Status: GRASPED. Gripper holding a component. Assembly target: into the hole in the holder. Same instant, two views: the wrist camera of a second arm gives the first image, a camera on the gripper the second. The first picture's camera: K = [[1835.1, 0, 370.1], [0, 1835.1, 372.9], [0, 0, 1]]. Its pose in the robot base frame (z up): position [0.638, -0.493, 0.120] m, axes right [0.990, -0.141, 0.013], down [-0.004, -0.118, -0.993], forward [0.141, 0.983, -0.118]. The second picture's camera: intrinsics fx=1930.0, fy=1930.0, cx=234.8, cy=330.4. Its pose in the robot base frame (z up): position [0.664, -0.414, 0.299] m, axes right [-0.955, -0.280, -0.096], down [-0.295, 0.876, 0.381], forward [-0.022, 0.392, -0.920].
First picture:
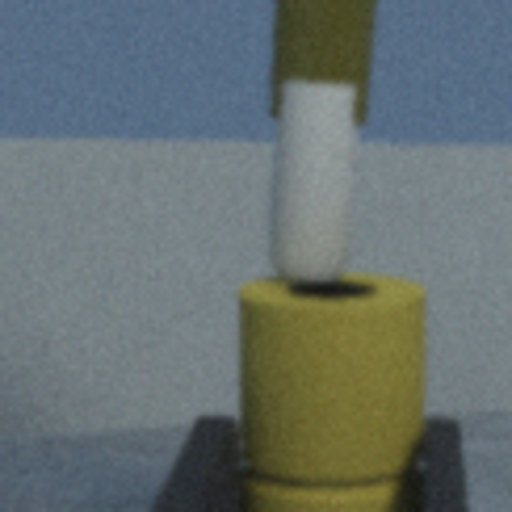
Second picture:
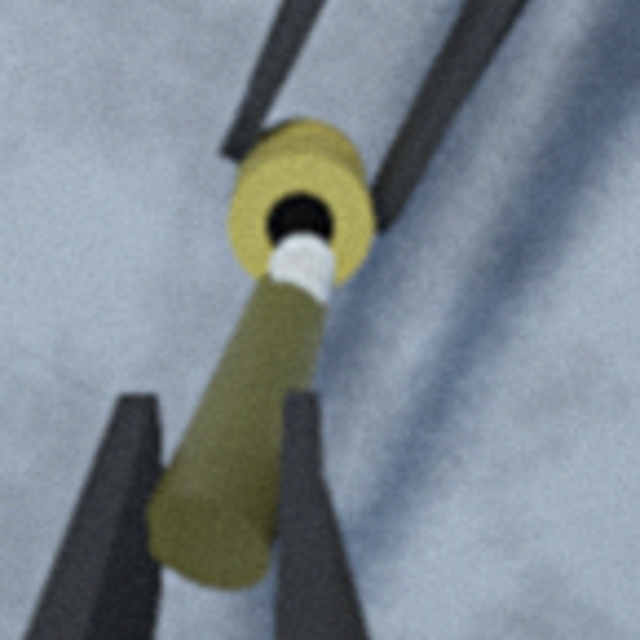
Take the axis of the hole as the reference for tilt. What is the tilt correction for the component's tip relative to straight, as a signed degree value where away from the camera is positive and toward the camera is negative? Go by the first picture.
+5°
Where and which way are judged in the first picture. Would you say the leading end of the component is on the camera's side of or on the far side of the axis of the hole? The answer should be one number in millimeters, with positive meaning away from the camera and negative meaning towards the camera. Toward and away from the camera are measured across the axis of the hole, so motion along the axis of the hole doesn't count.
+3
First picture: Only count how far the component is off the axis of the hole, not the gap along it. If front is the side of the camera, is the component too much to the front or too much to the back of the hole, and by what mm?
Too much to the back, 3 mm.
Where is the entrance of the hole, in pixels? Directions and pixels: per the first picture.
[332, 290]
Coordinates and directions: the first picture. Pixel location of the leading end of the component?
[306, 276]
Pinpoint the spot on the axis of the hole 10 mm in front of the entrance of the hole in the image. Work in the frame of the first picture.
[331, 166]
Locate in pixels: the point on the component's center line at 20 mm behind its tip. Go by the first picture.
[324, 30]
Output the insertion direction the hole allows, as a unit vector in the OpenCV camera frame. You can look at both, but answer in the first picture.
[0.00, 0.97, 0.24]
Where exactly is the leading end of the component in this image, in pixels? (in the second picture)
[305, 262]
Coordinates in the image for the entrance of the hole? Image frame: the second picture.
[300, 225]
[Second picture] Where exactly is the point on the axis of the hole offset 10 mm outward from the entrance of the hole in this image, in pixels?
[299, 248]
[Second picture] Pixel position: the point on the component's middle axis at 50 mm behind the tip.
[242, 441]
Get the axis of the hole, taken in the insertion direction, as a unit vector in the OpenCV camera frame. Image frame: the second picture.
[0.04, -0.28, 0.96]
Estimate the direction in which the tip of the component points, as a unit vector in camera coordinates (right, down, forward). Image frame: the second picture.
[0.14, -0.32, 0.94]
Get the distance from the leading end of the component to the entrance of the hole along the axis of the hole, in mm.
0 mm
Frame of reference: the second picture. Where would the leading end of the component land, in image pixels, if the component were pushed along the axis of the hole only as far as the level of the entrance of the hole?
[305, 261]
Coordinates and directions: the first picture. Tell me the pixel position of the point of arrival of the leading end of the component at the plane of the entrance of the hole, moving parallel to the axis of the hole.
[306, 282]
